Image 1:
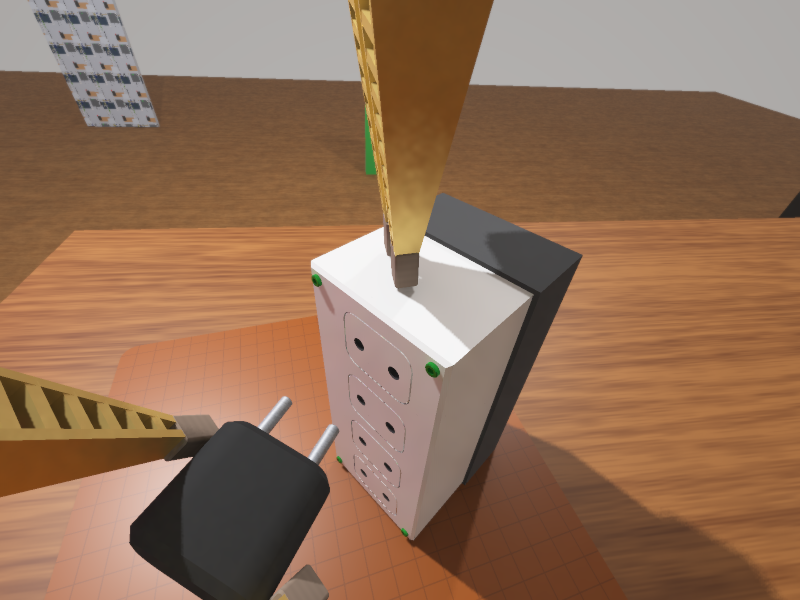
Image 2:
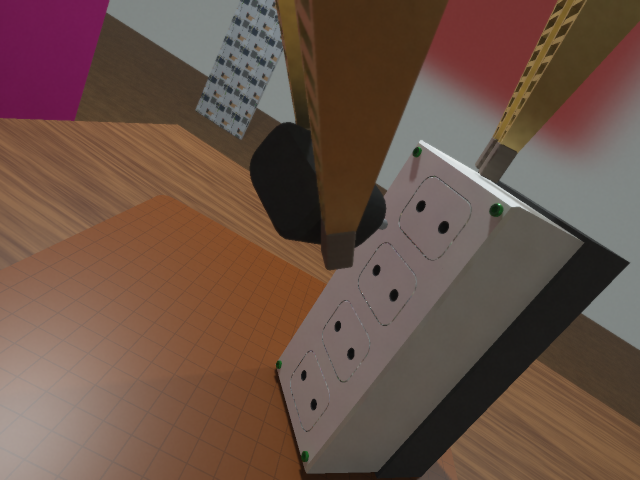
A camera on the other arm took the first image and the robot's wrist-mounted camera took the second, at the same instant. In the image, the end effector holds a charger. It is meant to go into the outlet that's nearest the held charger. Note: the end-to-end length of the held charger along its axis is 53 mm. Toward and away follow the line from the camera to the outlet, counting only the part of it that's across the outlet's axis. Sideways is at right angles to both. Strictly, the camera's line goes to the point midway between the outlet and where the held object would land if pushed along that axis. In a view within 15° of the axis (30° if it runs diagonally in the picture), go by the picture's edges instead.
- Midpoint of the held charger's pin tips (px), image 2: (371, 207)
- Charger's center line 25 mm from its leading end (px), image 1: (263, 479)
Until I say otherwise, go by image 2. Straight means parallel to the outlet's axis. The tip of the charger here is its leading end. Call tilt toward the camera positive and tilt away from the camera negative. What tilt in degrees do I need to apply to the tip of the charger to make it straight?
+21.8°
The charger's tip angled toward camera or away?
away
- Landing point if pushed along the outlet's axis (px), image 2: (420, 227)
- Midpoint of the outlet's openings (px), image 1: (375, 358)
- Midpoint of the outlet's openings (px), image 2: (431, 216)
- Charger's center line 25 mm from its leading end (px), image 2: (335, 195)
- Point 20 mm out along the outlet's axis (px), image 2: (398, 201)
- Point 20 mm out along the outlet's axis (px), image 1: (333, 389)
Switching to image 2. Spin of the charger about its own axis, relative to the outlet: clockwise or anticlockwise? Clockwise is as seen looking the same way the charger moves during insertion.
Clockwise
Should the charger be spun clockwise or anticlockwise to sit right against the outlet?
anticlockwise
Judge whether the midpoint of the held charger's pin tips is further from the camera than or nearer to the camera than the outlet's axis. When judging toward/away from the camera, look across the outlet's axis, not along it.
Further
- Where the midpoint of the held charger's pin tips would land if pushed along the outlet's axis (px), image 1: (373, 367)
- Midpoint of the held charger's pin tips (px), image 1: (311, 413)
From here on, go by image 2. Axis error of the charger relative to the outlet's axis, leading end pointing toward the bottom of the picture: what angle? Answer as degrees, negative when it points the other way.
-2.0
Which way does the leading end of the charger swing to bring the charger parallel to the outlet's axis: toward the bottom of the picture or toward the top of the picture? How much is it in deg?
Down, 2.0°
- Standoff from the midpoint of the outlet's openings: 29.0 mm
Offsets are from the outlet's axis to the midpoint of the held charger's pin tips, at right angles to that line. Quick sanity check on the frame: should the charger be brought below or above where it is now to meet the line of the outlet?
Above
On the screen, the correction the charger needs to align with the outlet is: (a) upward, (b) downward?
(a) upward
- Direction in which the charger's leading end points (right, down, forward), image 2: [0.62, 0.10, 0.78]
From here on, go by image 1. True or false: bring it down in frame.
False
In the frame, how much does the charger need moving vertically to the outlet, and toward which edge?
2.2 mm, toward the top edge
